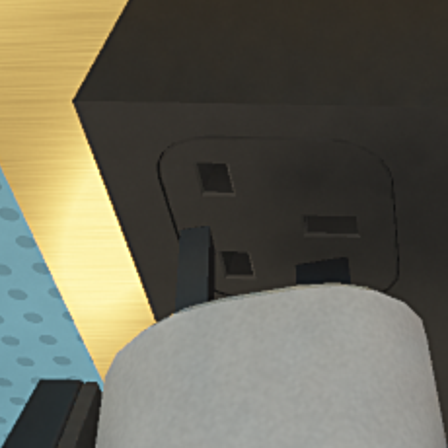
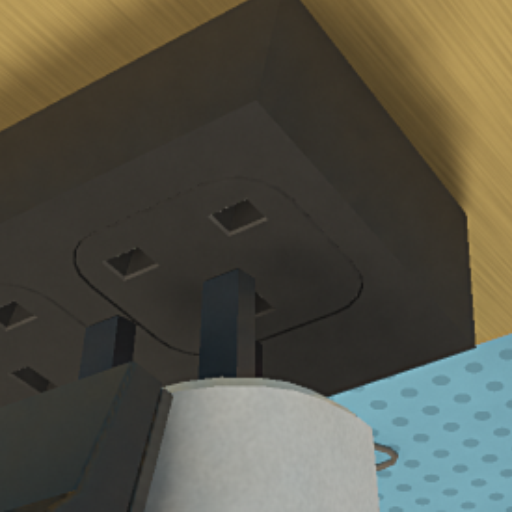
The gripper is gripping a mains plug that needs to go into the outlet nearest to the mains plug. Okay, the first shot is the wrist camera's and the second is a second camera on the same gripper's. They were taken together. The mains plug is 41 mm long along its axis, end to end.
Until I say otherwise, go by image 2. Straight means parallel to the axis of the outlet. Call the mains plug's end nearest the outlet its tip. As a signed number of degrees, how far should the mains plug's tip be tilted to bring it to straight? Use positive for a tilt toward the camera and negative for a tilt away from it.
-9°
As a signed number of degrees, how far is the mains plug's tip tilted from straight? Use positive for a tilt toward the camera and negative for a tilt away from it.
+9°
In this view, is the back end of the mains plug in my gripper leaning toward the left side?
No
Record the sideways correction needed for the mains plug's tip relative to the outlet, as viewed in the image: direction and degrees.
Right, 10°
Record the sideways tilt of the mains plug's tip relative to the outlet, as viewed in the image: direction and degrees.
Left, 10°
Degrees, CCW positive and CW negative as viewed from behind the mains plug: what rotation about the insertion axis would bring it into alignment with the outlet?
2°
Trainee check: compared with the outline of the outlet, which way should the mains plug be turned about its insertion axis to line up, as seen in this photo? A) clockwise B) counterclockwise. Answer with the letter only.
B
